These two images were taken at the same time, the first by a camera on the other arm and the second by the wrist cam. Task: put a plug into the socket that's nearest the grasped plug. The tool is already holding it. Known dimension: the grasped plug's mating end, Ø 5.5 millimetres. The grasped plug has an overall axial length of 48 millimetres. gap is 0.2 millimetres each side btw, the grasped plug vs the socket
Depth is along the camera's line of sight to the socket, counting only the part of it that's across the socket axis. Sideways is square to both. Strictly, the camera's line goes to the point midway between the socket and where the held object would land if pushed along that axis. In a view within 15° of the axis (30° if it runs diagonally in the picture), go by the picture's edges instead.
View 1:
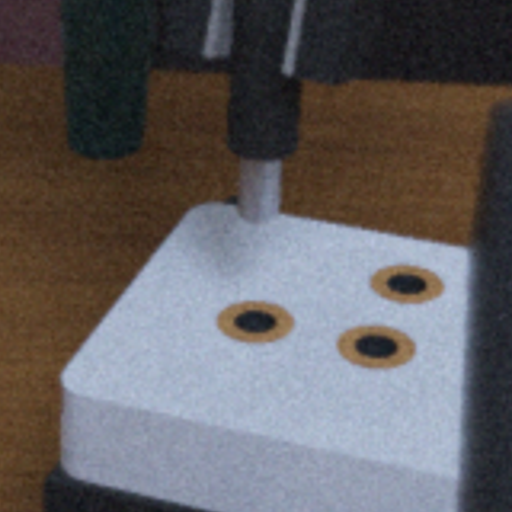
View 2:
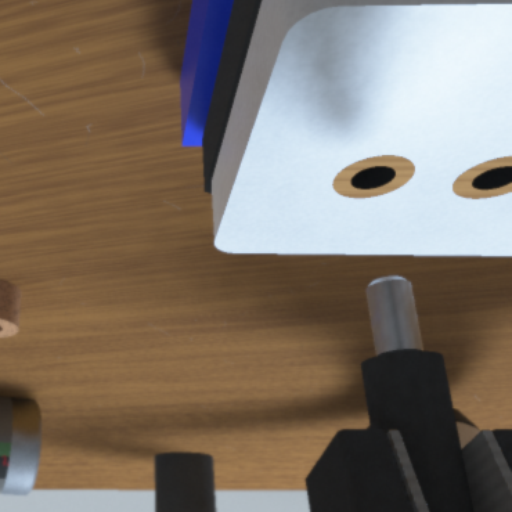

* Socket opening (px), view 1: (255, 321)
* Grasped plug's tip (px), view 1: (257, 216)
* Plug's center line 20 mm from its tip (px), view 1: (265, 81)
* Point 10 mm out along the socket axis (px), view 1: (257, 255)
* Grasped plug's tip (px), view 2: (387, 281)
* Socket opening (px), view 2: (372, 177)
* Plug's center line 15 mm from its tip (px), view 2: (406, 391)
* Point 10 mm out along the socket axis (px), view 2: (383, 239)
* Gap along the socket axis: 16 mm
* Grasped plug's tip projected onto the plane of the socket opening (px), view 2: (370, 180)
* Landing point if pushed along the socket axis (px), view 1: (253, 324)
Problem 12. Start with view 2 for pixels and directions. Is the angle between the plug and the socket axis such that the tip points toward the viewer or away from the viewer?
Toward
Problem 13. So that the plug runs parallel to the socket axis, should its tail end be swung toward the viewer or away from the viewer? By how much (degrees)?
Toward, 3.4°
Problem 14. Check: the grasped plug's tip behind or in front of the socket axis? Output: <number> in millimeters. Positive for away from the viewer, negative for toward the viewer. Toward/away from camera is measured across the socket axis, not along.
1
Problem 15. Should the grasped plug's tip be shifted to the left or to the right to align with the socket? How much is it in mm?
0 mm
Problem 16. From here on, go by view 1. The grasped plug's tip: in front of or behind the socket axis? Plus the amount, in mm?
In front, 1 mm
